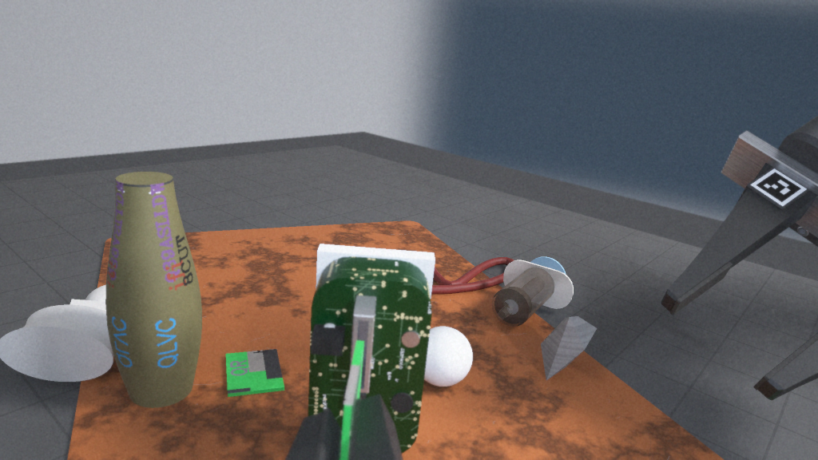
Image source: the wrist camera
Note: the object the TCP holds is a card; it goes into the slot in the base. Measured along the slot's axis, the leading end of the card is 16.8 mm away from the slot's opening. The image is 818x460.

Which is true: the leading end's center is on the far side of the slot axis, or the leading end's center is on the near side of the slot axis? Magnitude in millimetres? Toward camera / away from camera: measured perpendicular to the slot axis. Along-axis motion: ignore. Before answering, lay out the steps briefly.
Leading end at (357, 378), slot at (361, 355)
Gap along the axis ≈ 16.8 mm
Pushed straight in, it lands at (361, 347)
Its miss has a component of 8.3 px to the near side
Scale that way ≈ 2.74 px/mm
Offset = 8.3 / 2.74 = 3.0 mm
So: Near side, 3.0 mm
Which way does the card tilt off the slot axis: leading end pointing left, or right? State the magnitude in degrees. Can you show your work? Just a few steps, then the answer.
Leading end at (357, 378)
30 mm back along its center line: (345, 444)
If it were straight, that would be at (348, 453)
The difference has a component of 3.7 px left
At about 4.29 px/mm, that's 3.7 / 4.29 = 0.9 mm
Its tail end leans asin(0.9 / 30) = 2° that way, so its leading end points right
So: Right, 2°
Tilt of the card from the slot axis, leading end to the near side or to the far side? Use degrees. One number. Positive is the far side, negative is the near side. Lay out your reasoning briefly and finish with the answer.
Leading end at (357, 378)
30 mm back along its center line: (345, 444)
If it were straight, that would be at (348, 453)
The difference has a component of 8.0 px to the near side
At about 3.43 px/mm, that's 8.0 / 3.43 = 2.3 mm
Its tail end leans asin(2.3 / 30) = 4° that way, so its leading end points to the far side
So: 4
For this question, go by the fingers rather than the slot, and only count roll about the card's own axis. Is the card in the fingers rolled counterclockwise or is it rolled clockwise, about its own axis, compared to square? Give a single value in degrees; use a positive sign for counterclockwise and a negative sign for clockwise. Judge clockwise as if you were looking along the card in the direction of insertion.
-26
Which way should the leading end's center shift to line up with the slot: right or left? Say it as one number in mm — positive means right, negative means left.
0.3
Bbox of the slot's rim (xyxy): [354, 320, 368, 389]
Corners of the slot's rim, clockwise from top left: (358, 320), (368, 320), (363, 389), (354, 388)
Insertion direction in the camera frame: [-0.01, -0.35, 0.93]
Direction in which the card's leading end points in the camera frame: [0.00, -0.28, 0.96]
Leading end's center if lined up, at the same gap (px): (357, 387)
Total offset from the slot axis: 3.0 mm
